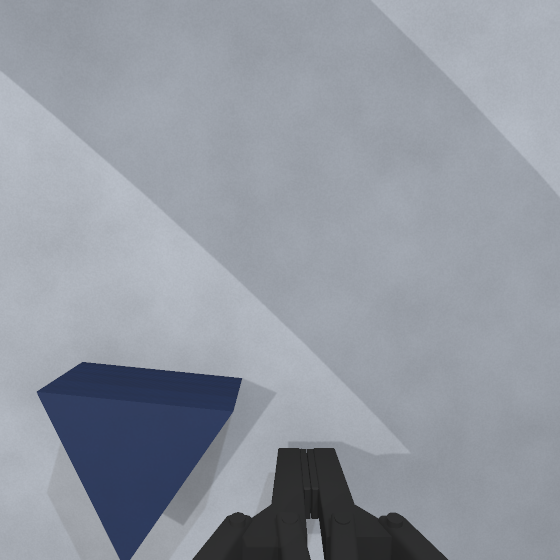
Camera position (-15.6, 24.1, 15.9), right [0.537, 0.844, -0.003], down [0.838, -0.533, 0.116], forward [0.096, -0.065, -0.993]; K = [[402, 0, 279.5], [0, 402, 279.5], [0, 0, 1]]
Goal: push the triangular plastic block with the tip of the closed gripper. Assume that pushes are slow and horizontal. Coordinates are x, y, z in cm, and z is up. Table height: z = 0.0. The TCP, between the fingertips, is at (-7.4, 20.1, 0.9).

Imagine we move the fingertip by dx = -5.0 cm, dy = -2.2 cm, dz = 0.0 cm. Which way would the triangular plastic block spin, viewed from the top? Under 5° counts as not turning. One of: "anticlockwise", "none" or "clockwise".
anticlockwise
